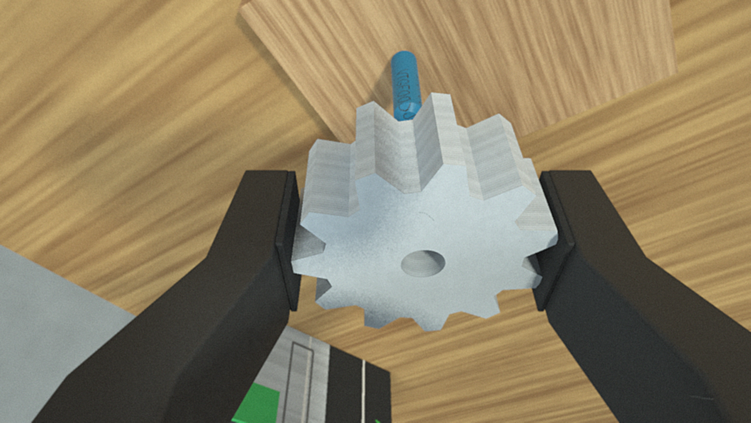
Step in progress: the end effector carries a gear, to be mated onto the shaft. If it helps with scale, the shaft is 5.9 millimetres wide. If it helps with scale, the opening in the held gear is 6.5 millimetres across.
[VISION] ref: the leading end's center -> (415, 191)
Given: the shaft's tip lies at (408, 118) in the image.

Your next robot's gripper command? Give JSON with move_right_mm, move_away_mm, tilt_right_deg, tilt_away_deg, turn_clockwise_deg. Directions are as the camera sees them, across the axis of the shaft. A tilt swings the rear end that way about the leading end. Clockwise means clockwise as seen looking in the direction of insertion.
{"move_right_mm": 0.0, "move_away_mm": -0.3, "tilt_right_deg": -1, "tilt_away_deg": 0, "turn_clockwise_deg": 0}
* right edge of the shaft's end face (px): (417, 117)
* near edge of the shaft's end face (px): (408, 111)
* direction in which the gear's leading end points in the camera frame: [-0.02, -0.72, 0.69]
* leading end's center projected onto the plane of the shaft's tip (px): (409, 119)
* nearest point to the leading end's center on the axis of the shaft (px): (415, 190)
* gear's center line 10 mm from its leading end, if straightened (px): (419, 236)
